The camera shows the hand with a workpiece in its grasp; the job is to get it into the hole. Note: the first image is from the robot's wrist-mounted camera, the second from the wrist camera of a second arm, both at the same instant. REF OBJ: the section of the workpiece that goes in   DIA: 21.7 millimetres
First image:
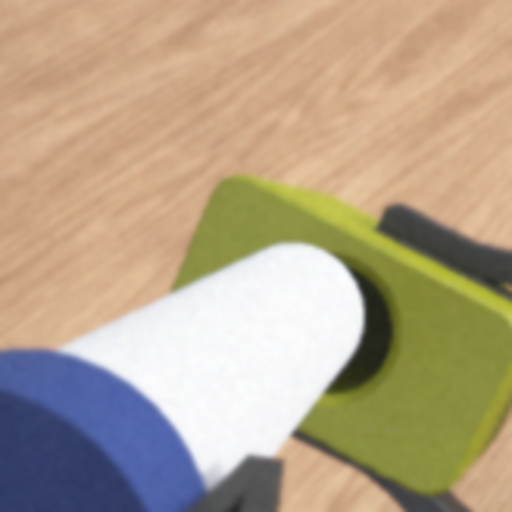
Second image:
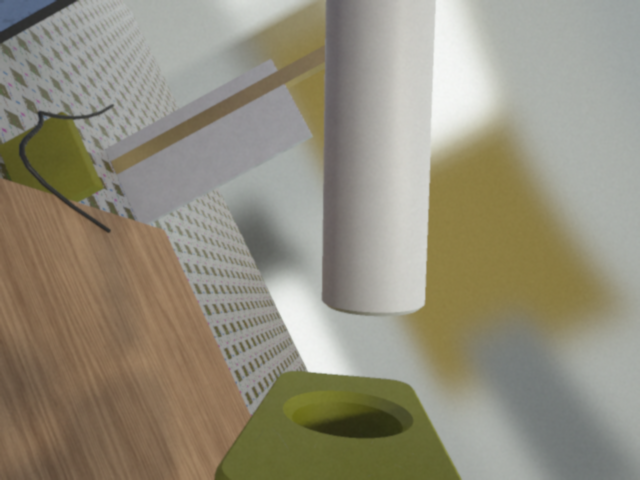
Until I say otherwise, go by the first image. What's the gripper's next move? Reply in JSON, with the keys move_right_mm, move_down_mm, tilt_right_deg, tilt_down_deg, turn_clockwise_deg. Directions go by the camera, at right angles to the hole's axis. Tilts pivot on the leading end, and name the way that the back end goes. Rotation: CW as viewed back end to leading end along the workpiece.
{"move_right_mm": -0.7, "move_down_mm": 3.6, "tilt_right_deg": -6, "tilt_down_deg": -6, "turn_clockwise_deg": 0}
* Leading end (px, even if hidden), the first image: (295, 313)
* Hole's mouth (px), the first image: (327, 330)
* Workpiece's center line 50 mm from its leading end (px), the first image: (222, 373)
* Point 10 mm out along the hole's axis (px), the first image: (312, 333)
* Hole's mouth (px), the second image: (347, 410)
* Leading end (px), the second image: (372, 304)
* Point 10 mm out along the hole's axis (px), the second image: (351, 362)
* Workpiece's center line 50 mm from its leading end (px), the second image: (378, 60)
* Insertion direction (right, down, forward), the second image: [-0.08, 1.00, -0.04]
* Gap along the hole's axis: 22.4 mm
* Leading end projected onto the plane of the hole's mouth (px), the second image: (364, 410)
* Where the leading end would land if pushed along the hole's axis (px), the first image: (331, 309)
